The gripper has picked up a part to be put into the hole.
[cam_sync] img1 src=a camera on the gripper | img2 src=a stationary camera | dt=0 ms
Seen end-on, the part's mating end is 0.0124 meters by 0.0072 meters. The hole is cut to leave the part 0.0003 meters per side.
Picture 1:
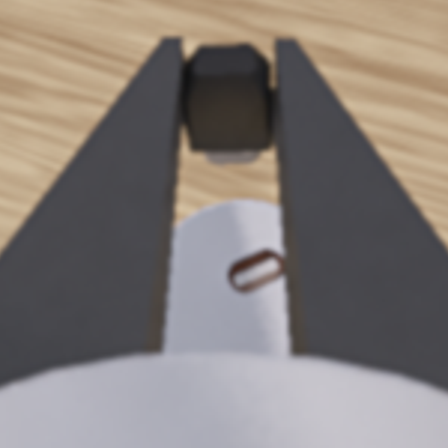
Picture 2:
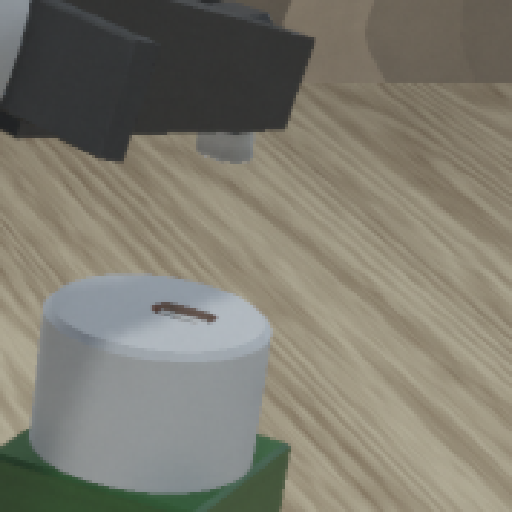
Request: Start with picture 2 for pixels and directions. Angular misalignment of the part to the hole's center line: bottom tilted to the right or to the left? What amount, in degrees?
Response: 3° right
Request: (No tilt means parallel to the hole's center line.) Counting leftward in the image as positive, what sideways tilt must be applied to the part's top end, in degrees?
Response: -3°
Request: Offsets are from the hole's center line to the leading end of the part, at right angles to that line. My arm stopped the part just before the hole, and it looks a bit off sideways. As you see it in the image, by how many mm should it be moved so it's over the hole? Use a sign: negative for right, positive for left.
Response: +3.4 mm
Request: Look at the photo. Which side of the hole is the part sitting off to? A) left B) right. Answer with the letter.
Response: B
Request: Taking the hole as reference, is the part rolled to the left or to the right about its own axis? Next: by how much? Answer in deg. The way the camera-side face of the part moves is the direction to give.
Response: 25° left
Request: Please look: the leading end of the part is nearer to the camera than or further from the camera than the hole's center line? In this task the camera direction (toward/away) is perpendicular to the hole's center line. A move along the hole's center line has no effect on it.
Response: Further
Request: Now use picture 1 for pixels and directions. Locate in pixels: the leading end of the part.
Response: [232, 150]
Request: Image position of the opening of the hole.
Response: [256, 270]
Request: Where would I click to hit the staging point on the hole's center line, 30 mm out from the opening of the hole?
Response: [257, 186]
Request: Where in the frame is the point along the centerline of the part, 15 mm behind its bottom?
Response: [228, 103]
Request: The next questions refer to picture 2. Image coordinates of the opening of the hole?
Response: [183, 313]
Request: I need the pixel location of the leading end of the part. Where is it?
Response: [223, 155]
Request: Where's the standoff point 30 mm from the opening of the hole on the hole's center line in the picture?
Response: [204, 162]
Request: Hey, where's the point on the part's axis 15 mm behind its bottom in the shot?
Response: [230, 78]
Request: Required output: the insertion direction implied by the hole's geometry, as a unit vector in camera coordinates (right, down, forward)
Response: [-0.07, 0.89, 0.45]
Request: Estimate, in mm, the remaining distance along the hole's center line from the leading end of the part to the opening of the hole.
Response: 28.7 mm
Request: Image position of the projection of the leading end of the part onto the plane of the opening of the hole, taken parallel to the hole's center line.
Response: [203, 297]
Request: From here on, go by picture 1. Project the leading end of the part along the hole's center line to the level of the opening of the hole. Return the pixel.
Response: [233, 229]
